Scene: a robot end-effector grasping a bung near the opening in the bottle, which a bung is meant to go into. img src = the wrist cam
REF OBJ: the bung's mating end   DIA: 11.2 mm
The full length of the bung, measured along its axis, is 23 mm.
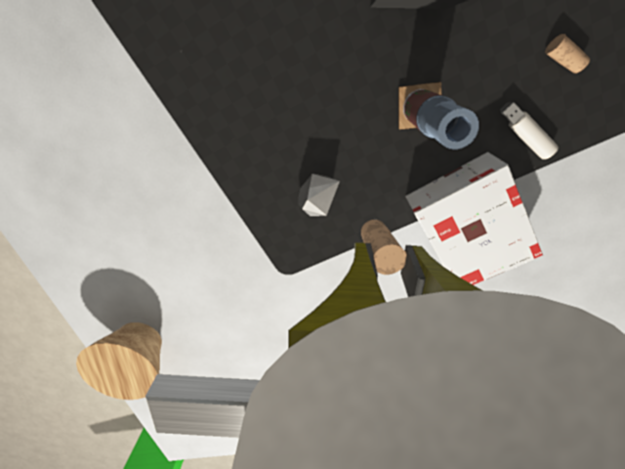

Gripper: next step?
Tilt the bung's back end 7° left, pivoting on its tip. Move the bung 41.8 mm right and 31.3 mm up in the image. Then push it straight in.
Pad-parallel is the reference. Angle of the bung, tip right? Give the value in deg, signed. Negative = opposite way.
-7
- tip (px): (373, 230)
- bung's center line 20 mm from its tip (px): (387, 256)
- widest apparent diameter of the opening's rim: 28 px
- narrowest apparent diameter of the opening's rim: 23 px
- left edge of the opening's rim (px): (445, 129)
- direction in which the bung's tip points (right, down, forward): [-0.08, -0.45, 0.89]
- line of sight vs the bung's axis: 30°
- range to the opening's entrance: 18.0 cm
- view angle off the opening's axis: 22°
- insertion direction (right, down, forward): [0.04, -0.47, 0.88]
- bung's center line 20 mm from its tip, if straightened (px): (379, 257)
